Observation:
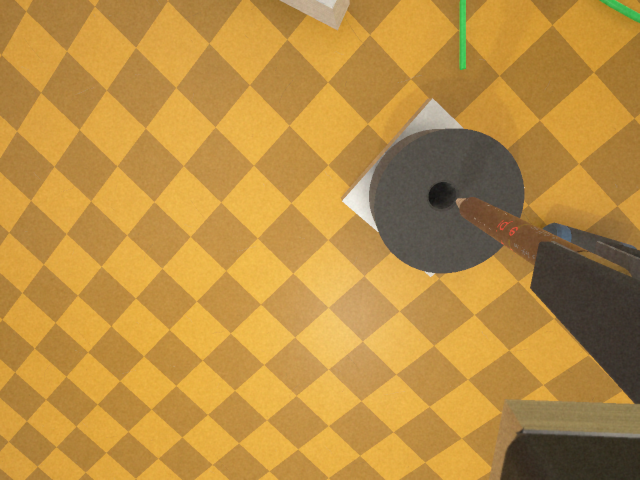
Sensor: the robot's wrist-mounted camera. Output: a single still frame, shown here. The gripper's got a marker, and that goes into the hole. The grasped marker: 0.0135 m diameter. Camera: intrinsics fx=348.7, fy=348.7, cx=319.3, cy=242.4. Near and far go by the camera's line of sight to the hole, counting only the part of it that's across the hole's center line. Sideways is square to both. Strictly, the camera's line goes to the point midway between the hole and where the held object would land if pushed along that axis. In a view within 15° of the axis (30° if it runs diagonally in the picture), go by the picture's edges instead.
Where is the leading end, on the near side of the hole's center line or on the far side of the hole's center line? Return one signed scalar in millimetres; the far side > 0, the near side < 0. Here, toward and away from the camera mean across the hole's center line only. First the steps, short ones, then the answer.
Leading end at (455, 199), hole at (442, 195)
Gap along the axis ≈ 0.2 mm
Pushed straight in, it lands at (455, 199)
Its miss has a component of 12.1 px to the far side
Scale that way ≈ 1.44 px/mm
Offset = 12.1 / 1.44 = 8.4 mm
Answer: 8.4
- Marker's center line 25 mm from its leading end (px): (468, 206)
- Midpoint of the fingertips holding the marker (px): (569, 265)
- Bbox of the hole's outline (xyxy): [428, 182, 456, 209]
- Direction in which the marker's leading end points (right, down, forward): [0.05, -0.30, 0.95]
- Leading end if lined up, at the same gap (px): (442, 196)
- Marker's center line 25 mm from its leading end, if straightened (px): (468, 206)
